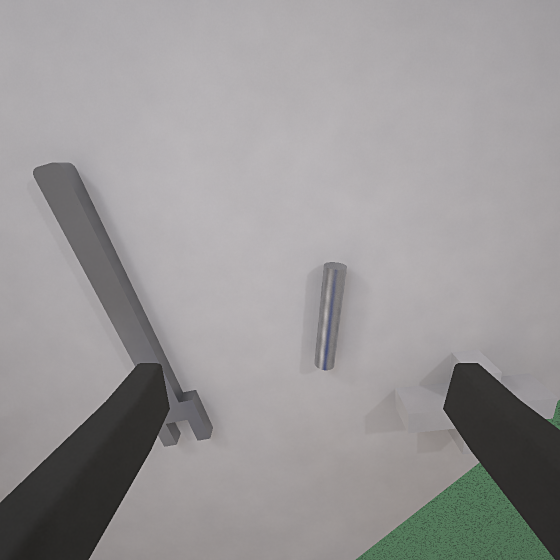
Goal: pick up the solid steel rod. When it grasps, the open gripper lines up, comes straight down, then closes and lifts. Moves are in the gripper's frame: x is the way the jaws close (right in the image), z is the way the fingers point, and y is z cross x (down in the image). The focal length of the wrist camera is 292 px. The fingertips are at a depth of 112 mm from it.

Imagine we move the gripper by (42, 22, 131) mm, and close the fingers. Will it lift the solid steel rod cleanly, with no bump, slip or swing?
No.

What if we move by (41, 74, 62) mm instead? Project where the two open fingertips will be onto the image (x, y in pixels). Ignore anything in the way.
(276, 407) and (436, 407)

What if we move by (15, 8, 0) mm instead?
(206, 403) and (482, 403)

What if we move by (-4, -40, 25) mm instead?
(163, 268) and (427, 267)

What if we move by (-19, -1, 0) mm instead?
(116, 386) and (399, 386)
